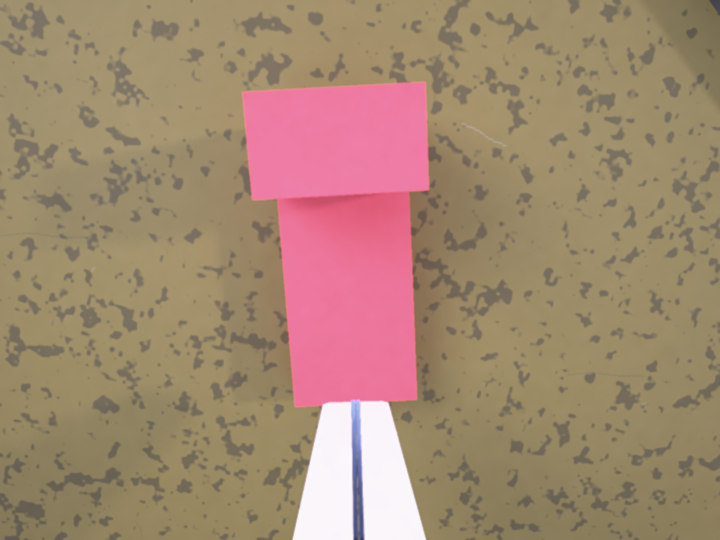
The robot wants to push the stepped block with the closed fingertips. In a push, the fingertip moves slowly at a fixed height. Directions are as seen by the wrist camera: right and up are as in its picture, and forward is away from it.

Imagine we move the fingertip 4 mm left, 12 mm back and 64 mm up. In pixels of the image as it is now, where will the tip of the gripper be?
(337, 154)

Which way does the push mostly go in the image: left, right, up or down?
up

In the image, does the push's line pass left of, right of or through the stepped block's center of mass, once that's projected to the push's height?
Through it

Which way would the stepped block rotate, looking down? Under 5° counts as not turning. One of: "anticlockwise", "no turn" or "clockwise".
no turn

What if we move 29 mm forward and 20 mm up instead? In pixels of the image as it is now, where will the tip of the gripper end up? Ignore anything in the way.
(356, 322)
